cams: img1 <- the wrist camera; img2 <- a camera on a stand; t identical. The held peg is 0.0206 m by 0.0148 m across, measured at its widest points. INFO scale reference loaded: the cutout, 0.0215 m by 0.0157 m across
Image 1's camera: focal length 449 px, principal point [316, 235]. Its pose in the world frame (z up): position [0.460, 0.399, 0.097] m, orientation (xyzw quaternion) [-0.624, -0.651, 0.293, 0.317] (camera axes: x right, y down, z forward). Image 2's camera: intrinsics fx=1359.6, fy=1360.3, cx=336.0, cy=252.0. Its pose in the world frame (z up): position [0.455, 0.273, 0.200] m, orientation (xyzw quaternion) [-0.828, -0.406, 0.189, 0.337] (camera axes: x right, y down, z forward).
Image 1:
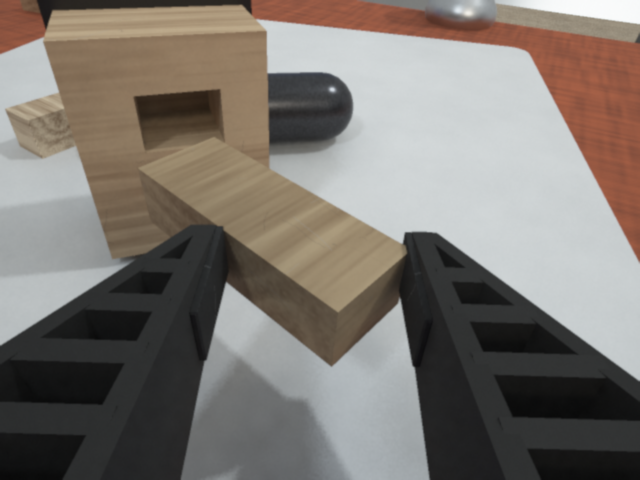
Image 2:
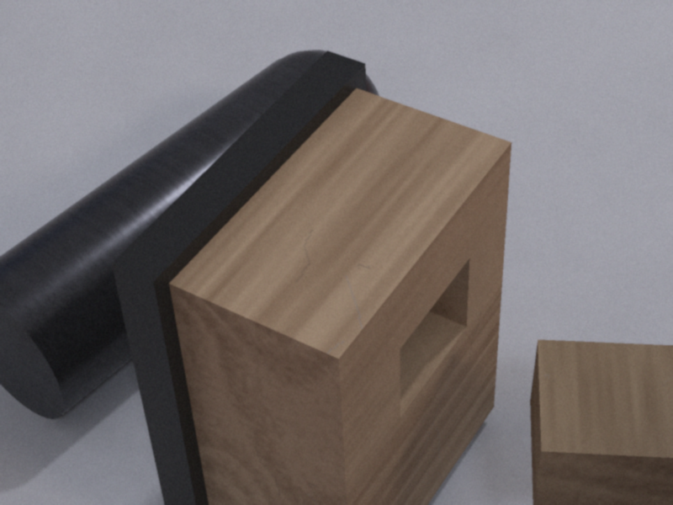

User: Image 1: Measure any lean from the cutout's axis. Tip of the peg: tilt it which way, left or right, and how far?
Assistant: 27° to the right
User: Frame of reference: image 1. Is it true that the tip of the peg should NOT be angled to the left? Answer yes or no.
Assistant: yes
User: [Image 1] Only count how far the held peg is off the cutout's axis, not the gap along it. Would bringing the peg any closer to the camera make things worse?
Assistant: No
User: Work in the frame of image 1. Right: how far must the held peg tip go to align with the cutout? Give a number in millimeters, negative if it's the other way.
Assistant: 3.7
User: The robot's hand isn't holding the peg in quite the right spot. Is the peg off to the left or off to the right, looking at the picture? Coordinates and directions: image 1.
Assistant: It's off to the left.
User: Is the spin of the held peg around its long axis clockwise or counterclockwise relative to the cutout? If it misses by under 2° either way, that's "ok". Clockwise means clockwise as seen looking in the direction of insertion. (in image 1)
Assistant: ok
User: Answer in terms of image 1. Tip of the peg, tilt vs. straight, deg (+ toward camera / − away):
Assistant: 4°
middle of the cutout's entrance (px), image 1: [182, 121]
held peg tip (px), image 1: [182, 178]
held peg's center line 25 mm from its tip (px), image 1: [251, 225]
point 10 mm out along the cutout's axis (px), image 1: [187, 138]
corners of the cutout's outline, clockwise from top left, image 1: [133, 96], [220, 88], [225, 143], [145, 153]
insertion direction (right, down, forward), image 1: [-0.35, -0.60, 0.72]
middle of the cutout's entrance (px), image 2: [435, 337]
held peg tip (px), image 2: [535, 424]
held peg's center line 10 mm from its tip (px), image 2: [603, 427]
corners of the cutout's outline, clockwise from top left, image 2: [469, 257], [466, 326], [400, 417], [399, 349]
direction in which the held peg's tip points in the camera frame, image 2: [-1.00, -0.04, 0.07]
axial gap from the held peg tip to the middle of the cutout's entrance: 18.8 mm
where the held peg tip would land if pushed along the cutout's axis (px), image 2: [425, 376]
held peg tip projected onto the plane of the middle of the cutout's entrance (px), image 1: [173, 143]
